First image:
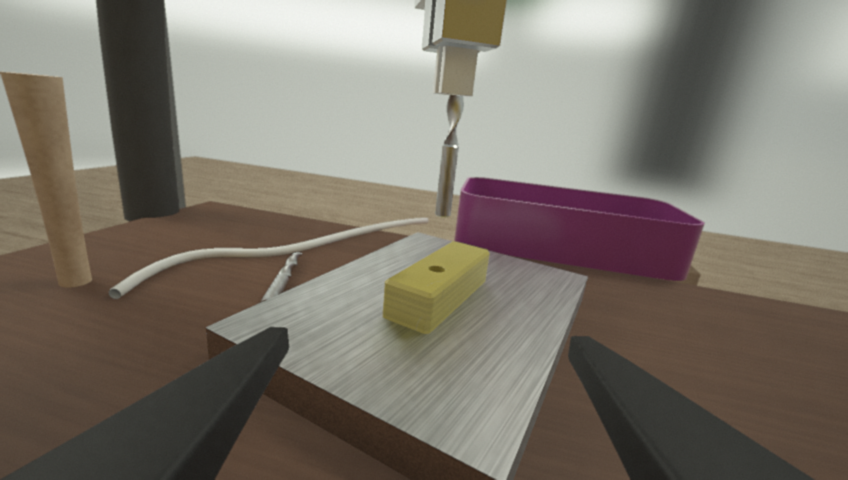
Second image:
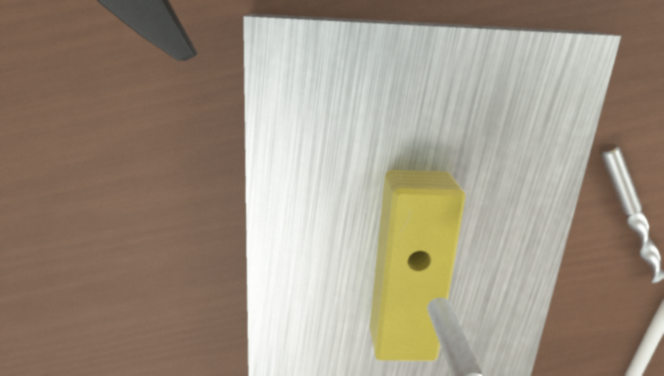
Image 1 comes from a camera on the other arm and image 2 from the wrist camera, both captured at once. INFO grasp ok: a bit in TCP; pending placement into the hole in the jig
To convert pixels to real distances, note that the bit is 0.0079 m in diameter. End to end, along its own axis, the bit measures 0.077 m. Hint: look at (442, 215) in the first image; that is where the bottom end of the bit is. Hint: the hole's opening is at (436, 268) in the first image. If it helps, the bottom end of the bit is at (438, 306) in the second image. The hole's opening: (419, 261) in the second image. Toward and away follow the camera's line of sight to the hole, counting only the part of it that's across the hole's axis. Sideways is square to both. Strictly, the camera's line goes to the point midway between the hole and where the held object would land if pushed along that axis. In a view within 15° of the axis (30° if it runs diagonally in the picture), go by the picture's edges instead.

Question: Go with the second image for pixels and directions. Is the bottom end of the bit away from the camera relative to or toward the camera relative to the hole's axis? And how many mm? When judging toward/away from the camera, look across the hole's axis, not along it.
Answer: 0.5 mm toward
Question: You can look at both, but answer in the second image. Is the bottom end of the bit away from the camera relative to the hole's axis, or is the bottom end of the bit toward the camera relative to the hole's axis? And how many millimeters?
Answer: 0.5 mm toward
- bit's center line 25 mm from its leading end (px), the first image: (448, 165)
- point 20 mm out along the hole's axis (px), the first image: (440, 232)
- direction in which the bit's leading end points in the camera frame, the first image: [-0.09, 0.94, 0.32]
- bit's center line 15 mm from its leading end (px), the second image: (451, 336)
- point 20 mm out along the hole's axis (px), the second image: (432, 291)
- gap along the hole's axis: 28.9 mm
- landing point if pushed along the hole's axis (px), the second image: (419, 260)
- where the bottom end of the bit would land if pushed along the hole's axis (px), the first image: (436, 269)
